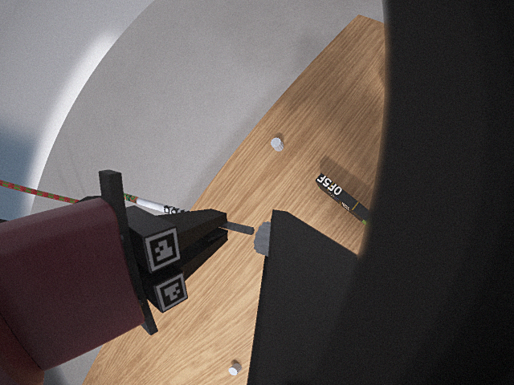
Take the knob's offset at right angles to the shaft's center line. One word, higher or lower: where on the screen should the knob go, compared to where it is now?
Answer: higher
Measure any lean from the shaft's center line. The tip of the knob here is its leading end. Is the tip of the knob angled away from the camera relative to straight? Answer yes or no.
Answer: yes
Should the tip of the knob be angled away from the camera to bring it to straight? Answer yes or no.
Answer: no
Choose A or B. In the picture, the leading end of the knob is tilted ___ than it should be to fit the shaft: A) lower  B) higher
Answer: B
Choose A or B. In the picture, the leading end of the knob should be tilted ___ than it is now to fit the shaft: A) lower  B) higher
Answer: A
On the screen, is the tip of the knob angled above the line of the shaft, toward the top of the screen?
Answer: Yes
